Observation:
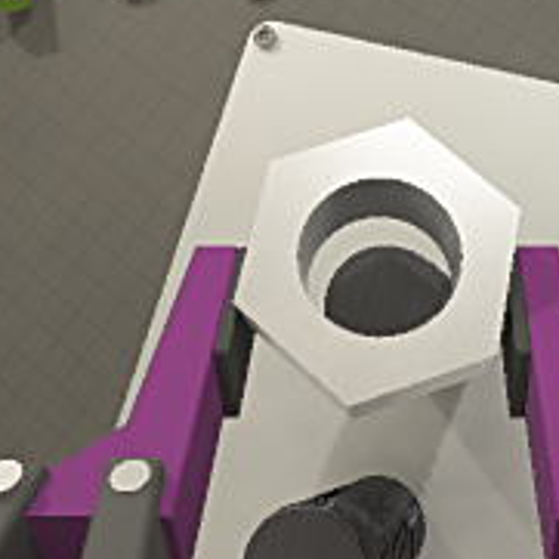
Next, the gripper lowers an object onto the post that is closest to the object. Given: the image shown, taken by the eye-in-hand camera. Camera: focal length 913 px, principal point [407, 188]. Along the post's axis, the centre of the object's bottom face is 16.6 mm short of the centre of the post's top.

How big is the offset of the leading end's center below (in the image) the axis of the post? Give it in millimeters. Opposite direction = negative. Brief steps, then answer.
Leading end at [379, 286], post at [382, 305]
Gap along the axis ≈ 16.6 mm
Pushed straight on, it lands at [400, 296]
Its miss has a component of 9.1 px toward the top of the picture
Scale that way ≈ 5.41 px/mm
Offset = 9.1 / 5.41 = 1.7 mm
=> -1.7
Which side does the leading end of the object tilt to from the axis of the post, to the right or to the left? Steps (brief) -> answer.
Leading end at [379, 286]
20 mm back along its center line: [380, 255]
If it were straight, that would be at [347, 271]
The difference has a component of 31.1 px to the right
At about 6.59 px/mm, that's 31.1 / 6.59 = 4.7 mm
Its rear end leans asin(4.7 / 20) = 14° that way, so its leading end points to the left
=> Left
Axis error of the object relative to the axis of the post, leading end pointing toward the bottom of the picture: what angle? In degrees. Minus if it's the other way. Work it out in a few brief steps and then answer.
Leading end at [379, 286]
20 mm back along its center line: [380, 255]
If it were straight, that would be at [347, 271]
The difference has a component of 16.1 px toward the top of the picture
At about 6.76 px/mm, that's 16.1 / 6.76 = 2.4 mm
Its rear end leans asin(2.4 / 20) = 7° that way, so its leading end points toward the bottom of the picture
=> 7
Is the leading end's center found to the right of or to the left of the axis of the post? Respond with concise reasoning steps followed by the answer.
Leading end at [379, 286], post at [382, 305]
Gap along the axis ≈ 16.6 mm
Pushed straight on, it lands at [400, 296]
Its miss has a component of 18.1 px to the right
Scale that way ≈ 5.26 px/mm
Offset = 18.1 / 5.26 = 3.4 mm
=> Right
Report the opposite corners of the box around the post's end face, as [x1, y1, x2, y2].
[326, 248, 439, 365]
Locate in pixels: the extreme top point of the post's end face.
[382, 247]
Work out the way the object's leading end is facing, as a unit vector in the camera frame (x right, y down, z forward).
[-0.03, 0.33, 0.94]
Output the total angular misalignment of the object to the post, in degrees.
15°
